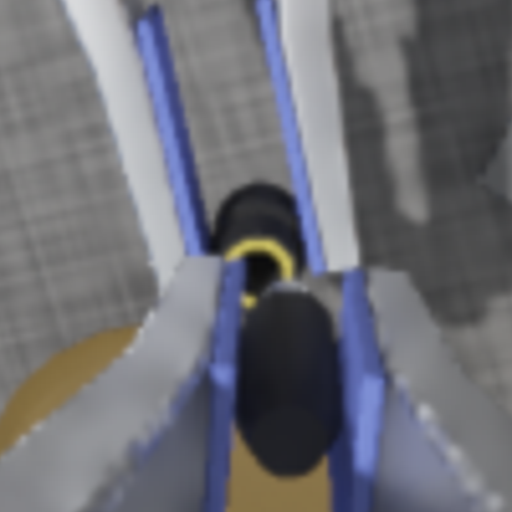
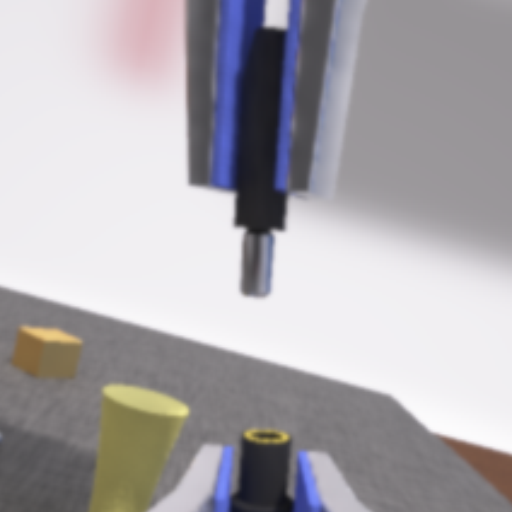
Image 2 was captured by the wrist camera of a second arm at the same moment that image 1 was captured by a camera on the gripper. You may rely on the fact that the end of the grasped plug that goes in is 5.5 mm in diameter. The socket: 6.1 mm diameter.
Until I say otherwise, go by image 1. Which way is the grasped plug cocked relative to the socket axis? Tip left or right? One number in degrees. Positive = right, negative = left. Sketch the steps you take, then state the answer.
Tip at (287, 304)
30 mm back along its center line: (288, 398)
If it were straight, that would be at (290, 396)
The difference has a component of 1.1 px left
At about 12.36 px/mm, that's 1.1 / 12.36 = 0.1 mm
Its tail end leans asin(0.1 / 30) = 0° that way
Final answer: 0

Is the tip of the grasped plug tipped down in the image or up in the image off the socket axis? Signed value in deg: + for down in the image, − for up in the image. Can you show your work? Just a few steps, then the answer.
Tip at (287, 304)
30 mm back along its center line: (288, 398)
If it were straight, that would be at (290, 396)
The difference has a component of 1.2 px down in the image
At about 11.81 px/mm, that's 1.2 / 11.81 = 0.1 mm
Its tail end leans asin(0.1 / 30) = 0° that way
Final answer: 0

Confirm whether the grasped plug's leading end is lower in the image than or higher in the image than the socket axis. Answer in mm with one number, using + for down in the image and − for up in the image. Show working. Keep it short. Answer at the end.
Tip at (287, 304), socket at (257, 273)
Gap along the axis ≈ 24.9 mm
Pushed straight in, it lands at (286, 249)
Its miss has a component of 23.8 px up in the image
Scale that way ≈ 8.49 px/mm
Offset = 23.8 / 8.49 = 2.8 mm
Final answer: -2.8

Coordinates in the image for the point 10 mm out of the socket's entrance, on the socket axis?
(256, 294)

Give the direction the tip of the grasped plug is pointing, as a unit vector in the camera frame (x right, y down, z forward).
[-0.01, -0.22, 0.97]

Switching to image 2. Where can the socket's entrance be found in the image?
(266, 435)

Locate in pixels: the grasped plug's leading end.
(254, 296)

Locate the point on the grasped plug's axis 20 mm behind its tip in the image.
(263, 172)

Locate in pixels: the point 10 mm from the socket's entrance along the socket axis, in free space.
(270, 382)

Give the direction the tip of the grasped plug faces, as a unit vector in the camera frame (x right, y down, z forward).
[-0.07, 0.96, 0.27]

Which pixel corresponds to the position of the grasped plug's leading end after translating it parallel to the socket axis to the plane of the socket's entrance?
(245, 437)
